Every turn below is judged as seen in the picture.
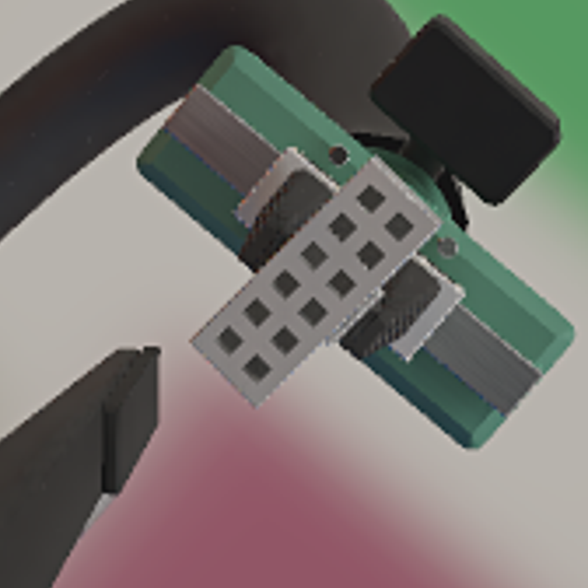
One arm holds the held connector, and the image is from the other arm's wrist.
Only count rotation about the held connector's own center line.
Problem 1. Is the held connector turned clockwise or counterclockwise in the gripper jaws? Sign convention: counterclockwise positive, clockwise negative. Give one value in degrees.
-5

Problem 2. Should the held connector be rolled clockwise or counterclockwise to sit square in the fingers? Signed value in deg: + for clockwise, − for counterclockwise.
-5
